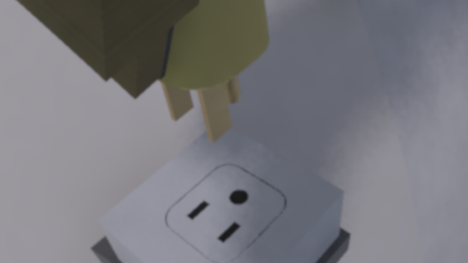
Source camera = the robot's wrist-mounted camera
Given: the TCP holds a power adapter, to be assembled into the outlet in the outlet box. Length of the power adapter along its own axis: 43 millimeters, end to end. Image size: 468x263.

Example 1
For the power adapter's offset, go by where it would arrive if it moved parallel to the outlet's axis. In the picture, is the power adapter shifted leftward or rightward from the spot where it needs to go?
It's shifted rightward.

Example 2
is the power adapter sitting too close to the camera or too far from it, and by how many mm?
too far from the camera, 2.0 mm
